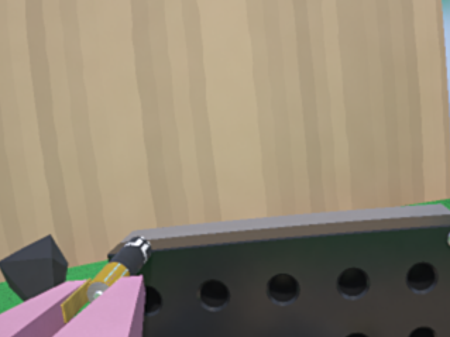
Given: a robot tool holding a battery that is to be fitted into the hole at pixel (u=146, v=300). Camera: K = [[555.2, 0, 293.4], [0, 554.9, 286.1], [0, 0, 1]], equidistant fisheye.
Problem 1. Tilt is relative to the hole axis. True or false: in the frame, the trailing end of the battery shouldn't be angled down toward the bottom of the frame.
True

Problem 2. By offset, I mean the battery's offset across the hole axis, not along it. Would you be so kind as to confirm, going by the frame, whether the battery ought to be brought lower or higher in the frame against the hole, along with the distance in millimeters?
Lower, 22.8 mm

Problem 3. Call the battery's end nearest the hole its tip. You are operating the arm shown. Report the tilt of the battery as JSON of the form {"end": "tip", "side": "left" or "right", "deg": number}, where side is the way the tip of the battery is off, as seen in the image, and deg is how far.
{"end": "tip", "side": "right", "deg": 3}
